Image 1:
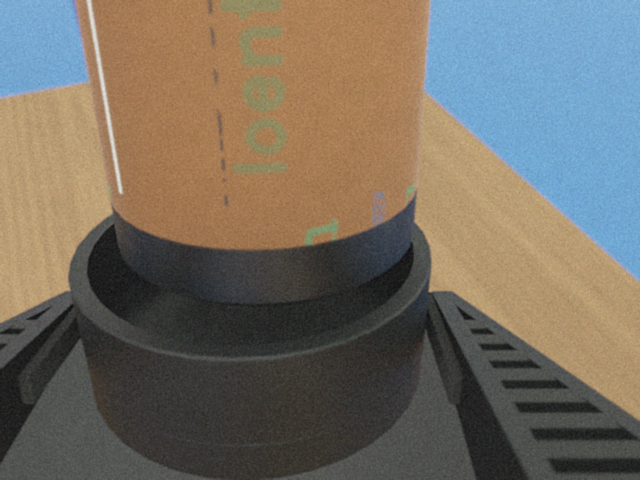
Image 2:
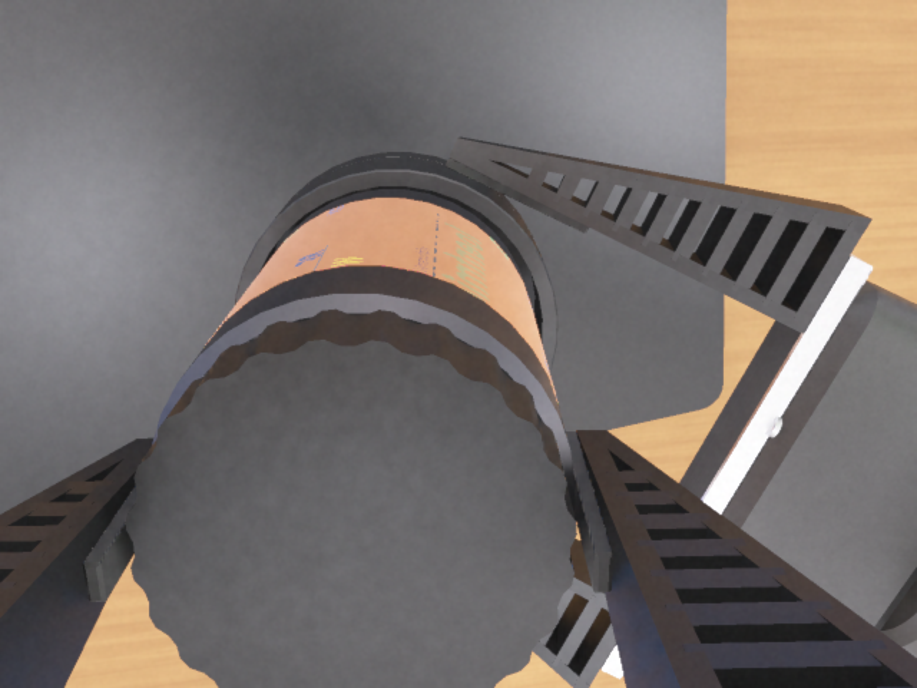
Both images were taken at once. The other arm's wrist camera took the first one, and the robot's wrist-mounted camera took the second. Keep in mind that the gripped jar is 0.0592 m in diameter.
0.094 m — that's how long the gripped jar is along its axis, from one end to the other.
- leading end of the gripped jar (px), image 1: (268, 230)
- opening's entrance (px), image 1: (253, 244)
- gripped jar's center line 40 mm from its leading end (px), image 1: (258, 30)
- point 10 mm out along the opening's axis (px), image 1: (251, 200)
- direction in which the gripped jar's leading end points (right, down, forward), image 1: [0.01, 0.88, 0.48]
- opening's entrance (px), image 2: (396, 332)
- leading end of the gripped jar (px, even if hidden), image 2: (395, 321)
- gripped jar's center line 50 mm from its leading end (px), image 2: (378, 412)
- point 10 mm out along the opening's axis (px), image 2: (394, 347)
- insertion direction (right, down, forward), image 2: [-0.02, -0.33, 0.94]
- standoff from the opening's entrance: 2.5 mm
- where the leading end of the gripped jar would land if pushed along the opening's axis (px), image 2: (395, 318)
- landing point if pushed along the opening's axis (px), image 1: (268, 241)
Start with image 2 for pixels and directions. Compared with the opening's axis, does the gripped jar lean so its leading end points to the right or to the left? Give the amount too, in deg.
right, 1°
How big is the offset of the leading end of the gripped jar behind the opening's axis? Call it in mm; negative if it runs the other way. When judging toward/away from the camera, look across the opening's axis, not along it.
-3.3
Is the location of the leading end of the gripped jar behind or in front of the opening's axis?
in front
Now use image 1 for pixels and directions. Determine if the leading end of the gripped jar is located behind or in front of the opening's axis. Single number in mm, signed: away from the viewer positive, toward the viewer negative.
1.2
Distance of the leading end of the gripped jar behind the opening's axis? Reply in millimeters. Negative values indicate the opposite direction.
1.2
